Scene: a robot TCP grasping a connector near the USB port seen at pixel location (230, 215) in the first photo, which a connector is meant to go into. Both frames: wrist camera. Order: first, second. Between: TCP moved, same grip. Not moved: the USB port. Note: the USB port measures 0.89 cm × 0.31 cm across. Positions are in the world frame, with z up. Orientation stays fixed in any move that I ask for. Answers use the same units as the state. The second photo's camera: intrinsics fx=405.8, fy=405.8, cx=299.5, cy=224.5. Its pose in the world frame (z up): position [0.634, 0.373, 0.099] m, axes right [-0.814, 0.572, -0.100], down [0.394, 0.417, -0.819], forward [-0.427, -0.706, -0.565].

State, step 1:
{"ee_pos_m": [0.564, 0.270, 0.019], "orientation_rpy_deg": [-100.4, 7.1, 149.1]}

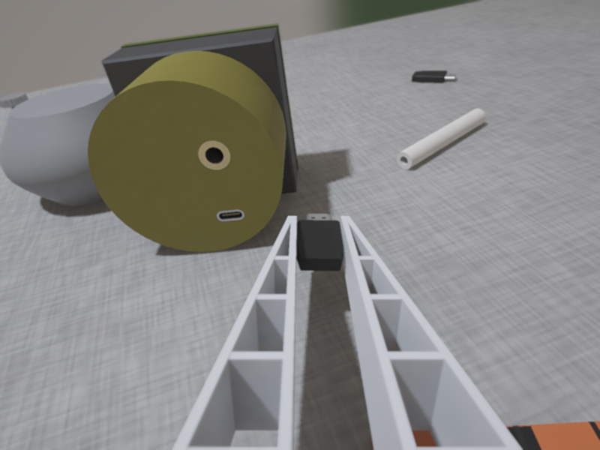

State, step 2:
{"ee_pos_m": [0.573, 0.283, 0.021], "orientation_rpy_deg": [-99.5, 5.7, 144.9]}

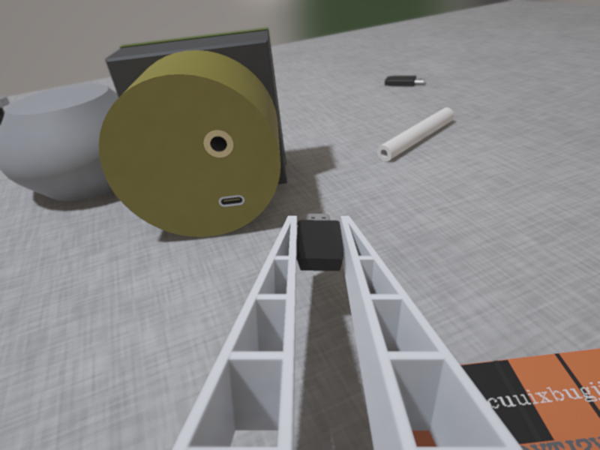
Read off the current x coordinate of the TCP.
0.573 m

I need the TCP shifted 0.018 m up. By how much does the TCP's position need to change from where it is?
[0.000, 0.000, 0.018]
